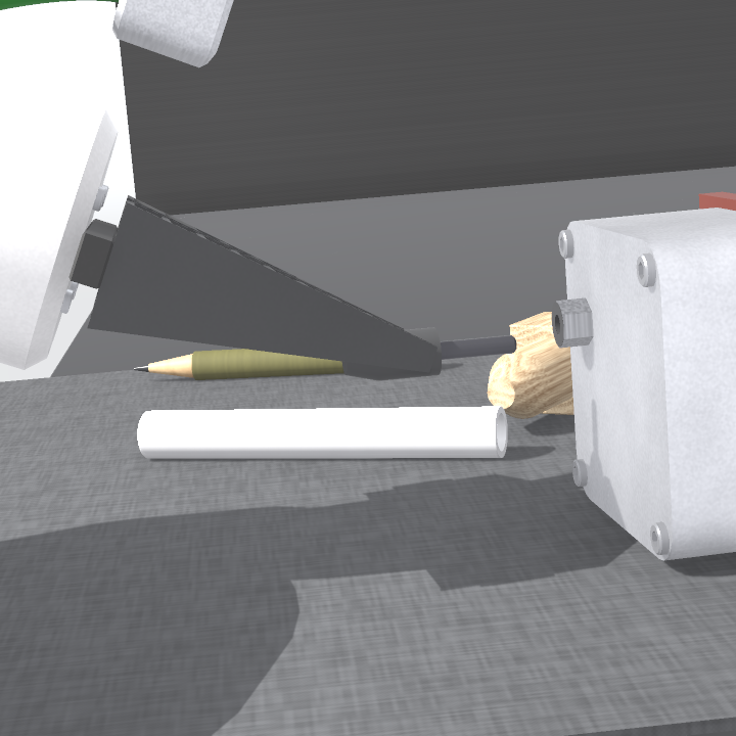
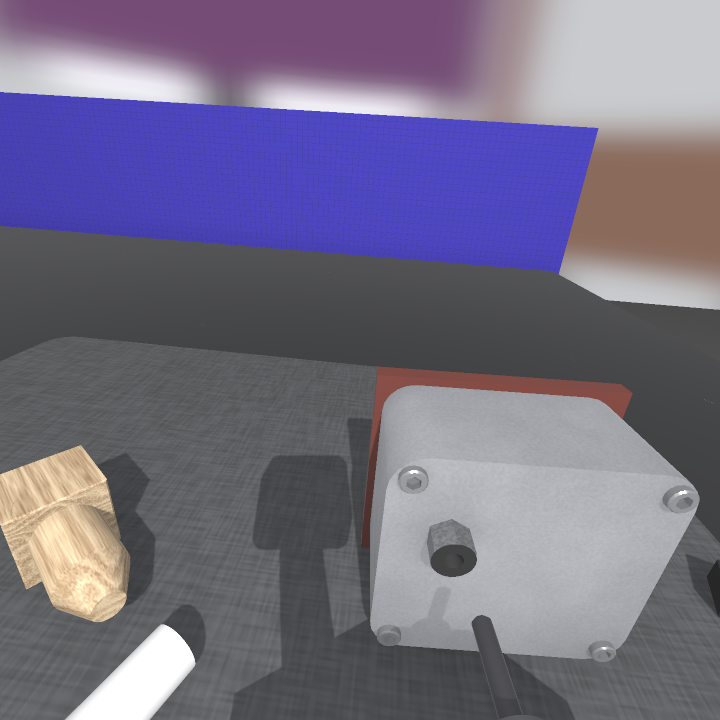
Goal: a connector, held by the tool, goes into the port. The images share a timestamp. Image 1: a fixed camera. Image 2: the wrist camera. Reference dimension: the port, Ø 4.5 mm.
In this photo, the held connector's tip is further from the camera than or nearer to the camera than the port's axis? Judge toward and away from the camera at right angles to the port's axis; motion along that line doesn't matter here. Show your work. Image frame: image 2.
Image 2: tip at (480,619), port at (453,560)
Image 1: tip at (515,344), port at (557,324)
Let g be the gap along the axis, d the offset away from image 2's camera, and s the offset to the right in image 2
s ≈ 2.6 mm
In image 2 it looks 10.9 mm out along the axis: 0.78 g + 0.62 d - 0.01 s = 10.9
In image 1 it looks 3.3 mm across the axis (down is positive): 0.99 d - 0.17 s = 3.3
Solving: g = 11.0 mm, d = 3.8 mm
Answer: Further
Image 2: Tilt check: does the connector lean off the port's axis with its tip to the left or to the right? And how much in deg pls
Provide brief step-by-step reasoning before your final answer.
Tip at (480,619)
10 mm back along its center line: (498,676)
If it were straight, that would be at (495,677)
The difference has a component of 3.0 px to the right
At about 5.79 px/mm, that's 3.0 / 5.79 = 0.5 mm
Its back end leans asin(0.5 / 10) = 3° that way, so its tip points to the left
Answer: 3° left
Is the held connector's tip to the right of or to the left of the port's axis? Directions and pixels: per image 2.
Right
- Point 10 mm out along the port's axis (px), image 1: (514,329)
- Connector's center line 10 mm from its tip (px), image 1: (471,348)
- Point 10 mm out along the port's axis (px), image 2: (463,604)
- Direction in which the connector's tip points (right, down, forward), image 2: [-0.02, -0.39, 0.92]
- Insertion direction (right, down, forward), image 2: [0.03, -0.40, 0.91]
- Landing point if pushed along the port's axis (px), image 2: (468,570)
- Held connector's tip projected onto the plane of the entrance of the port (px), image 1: (562,339)
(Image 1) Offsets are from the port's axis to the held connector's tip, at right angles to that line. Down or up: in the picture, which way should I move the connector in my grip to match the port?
up
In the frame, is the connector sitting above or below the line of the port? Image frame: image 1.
Below
